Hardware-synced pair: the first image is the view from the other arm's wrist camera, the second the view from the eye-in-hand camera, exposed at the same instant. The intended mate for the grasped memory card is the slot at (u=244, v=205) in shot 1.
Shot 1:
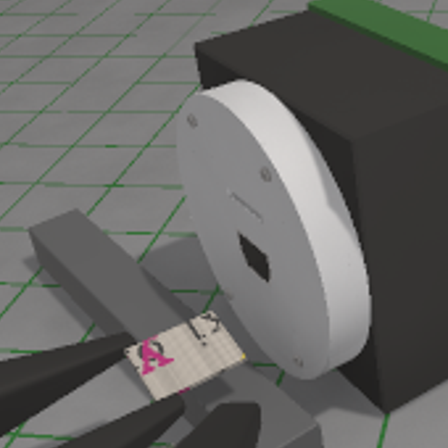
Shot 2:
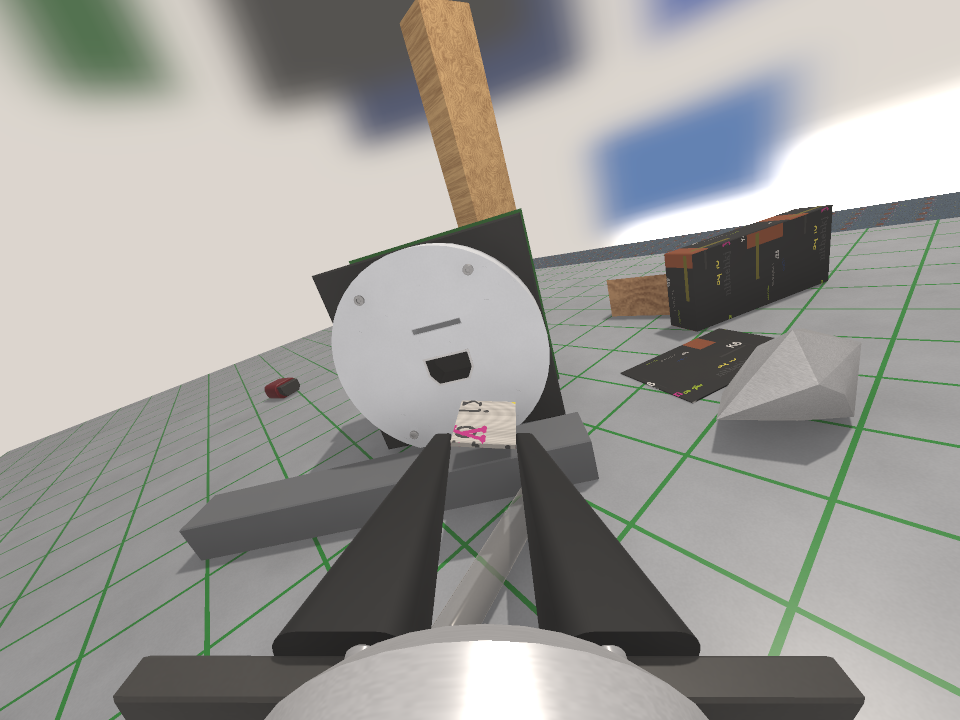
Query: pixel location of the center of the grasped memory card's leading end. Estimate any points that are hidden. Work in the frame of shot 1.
[228, 335]
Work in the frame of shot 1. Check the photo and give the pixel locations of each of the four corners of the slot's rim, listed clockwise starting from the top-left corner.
[228, 189], [261, 216], [262, 222], [229, 195]
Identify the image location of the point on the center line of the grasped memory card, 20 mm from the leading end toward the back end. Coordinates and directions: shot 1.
[174, 360]
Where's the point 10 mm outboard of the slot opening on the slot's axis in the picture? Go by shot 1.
[218, 215]
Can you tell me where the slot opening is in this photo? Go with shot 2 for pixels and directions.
[435, 326]
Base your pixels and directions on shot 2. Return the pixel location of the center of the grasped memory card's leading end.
[488, 402]
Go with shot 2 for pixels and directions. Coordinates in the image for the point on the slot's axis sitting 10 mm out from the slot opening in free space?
[431, 333]
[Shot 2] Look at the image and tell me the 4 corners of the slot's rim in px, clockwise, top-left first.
[411, 330], [459, 318], [460, 323], [413, 335]
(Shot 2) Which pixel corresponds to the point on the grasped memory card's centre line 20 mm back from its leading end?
[485, 427]
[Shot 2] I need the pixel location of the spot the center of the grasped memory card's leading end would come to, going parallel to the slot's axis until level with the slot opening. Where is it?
[491, 381]
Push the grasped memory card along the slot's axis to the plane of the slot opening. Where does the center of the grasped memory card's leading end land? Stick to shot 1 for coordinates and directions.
[285, 308]
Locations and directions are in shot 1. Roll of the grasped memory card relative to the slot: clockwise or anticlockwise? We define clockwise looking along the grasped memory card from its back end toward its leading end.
Clockwise
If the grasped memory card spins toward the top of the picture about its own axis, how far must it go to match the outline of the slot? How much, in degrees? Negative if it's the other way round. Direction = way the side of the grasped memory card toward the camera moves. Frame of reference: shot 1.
15
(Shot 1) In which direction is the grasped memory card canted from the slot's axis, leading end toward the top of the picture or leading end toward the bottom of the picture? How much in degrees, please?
0 degrees
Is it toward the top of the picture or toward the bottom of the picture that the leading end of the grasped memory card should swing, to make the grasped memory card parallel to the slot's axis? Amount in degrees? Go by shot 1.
0 degrees
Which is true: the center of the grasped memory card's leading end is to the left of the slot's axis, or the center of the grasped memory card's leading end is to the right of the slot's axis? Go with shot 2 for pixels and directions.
Right
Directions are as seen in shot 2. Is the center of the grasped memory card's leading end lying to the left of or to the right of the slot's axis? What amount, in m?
Right, 0.0348 m
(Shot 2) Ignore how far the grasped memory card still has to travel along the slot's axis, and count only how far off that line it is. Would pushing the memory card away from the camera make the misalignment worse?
Yes
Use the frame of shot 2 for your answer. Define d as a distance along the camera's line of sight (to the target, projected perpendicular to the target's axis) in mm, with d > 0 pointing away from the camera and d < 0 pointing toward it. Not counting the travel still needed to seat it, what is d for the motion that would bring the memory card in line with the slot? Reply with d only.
-17.6
